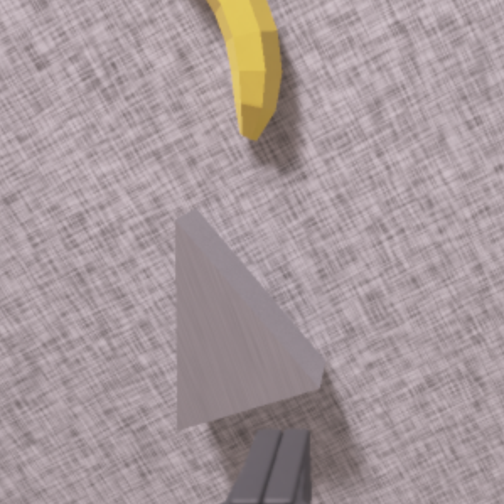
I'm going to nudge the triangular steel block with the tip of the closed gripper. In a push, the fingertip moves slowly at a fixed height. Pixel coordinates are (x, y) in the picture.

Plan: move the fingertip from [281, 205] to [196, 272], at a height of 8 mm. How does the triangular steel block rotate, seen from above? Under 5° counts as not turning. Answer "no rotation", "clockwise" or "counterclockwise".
counterclockwise
